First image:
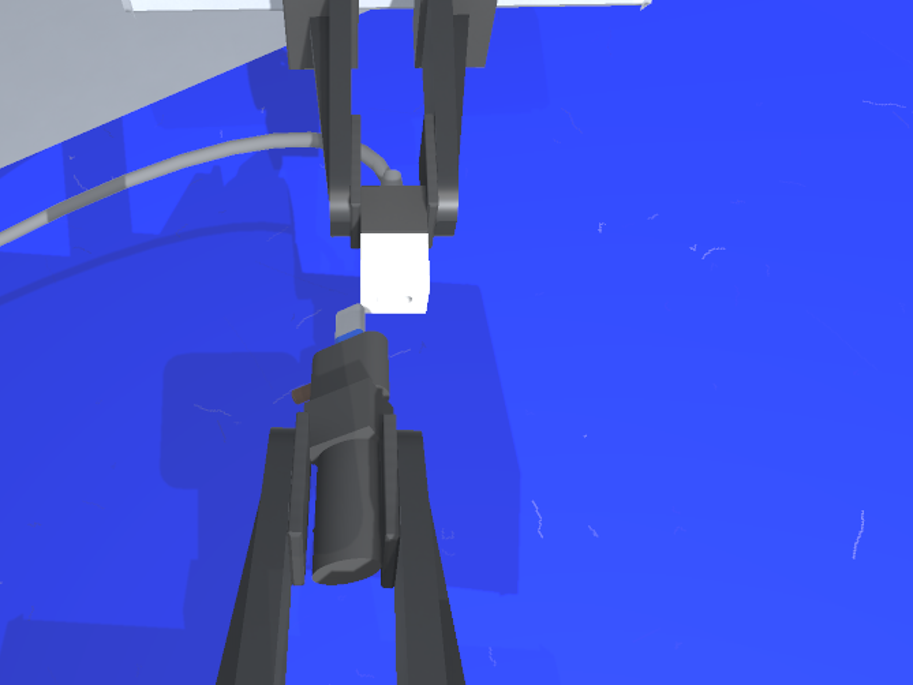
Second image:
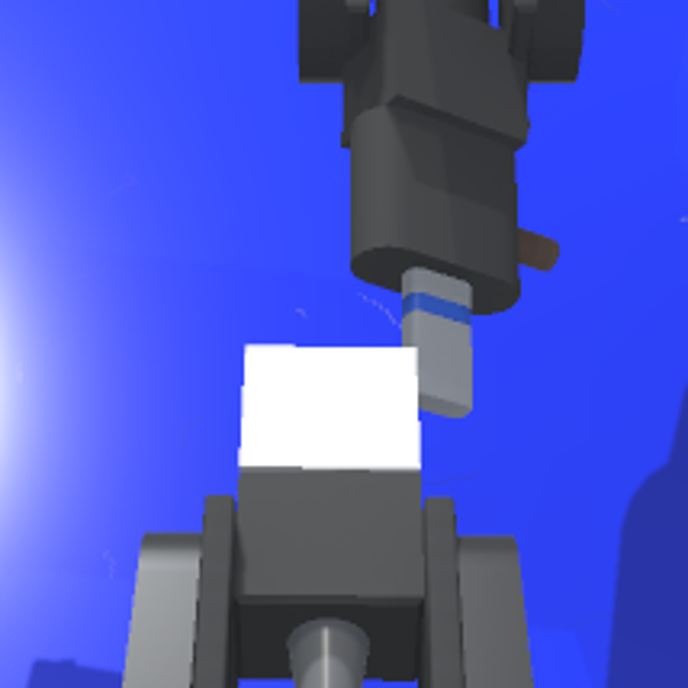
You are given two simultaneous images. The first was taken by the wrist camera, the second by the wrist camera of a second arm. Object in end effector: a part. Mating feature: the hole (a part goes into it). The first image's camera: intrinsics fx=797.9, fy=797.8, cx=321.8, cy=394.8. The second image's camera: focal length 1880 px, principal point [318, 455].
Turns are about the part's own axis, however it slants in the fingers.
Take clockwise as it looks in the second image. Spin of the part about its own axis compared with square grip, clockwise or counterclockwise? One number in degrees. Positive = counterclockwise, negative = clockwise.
-31
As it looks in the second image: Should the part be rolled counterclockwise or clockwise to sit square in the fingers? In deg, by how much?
31° counterclockwise
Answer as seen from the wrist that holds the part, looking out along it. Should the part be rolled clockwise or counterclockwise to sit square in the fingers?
Clockwise
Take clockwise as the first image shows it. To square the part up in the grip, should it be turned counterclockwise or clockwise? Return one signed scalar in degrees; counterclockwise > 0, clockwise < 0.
-31
